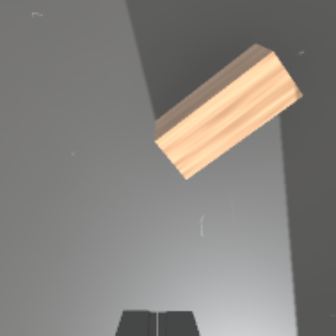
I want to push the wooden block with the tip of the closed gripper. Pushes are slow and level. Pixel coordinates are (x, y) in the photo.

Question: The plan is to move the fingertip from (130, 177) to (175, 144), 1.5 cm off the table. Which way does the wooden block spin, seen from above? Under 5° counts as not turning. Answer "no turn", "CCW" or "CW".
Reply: no turn

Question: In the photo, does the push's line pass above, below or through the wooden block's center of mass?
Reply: Through it

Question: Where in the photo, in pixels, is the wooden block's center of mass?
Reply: (221, 109)

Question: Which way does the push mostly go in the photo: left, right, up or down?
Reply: right
